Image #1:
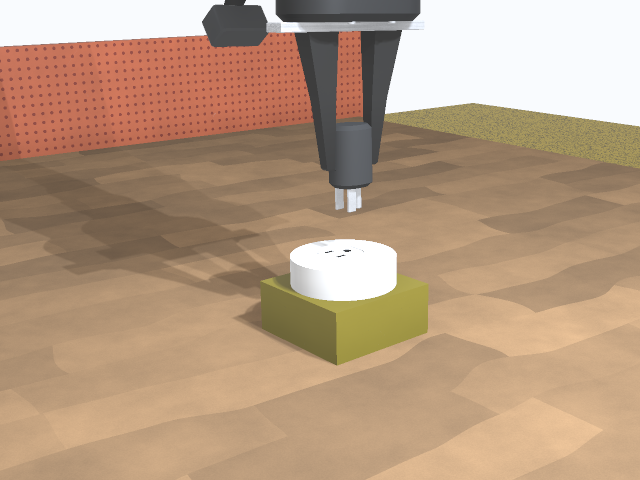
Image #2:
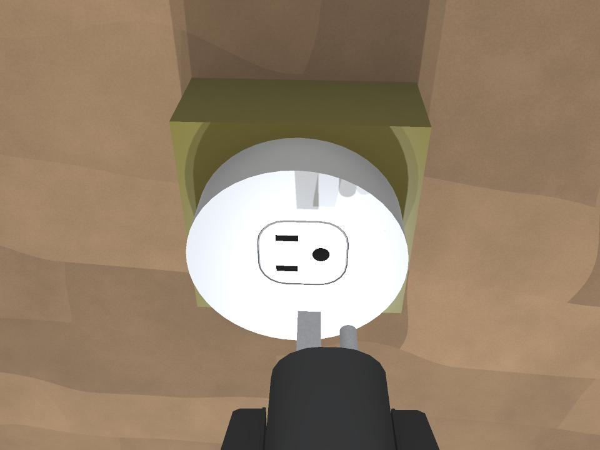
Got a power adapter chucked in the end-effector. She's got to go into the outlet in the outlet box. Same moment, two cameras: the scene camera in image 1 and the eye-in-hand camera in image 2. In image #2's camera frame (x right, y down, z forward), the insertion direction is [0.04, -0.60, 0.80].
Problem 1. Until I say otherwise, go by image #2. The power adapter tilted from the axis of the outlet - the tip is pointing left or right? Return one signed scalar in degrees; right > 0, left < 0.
-1
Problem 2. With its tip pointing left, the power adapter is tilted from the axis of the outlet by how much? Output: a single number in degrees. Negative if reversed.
1
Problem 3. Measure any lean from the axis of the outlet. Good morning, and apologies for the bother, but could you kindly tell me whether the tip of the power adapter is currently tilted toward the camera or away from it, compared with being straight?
Away
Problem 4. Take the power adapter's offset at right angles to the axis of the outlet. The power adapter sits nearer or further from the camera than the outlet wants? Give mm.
Further, 2.5 mm.
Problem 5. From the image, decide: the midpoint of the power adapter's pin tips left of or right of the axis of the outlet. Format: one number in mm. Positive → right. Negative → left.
8.0
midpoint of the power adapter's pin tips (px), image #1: [351, 209]
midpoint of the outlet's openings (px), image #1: [340, 252]
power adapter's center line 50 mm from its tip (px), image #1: [349, 135]
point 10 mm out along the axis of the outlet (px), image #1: [340, 238]
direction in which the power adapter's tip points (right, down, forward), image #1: [0.03, 0.97, 0.25]
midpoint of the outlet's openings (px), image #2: [302, 254]
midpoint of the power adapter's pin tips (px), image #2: [327, 329]
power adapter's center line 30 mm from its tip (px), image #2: [329, 420]
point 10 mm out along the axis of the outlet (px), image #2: [301, 275]
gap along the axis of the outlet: 29.7 mm
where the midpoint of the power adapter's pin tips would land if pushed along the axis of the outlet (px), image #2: [327, 260]
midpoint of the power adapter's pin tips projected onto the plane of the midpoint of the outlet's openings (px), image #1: [351, 250]
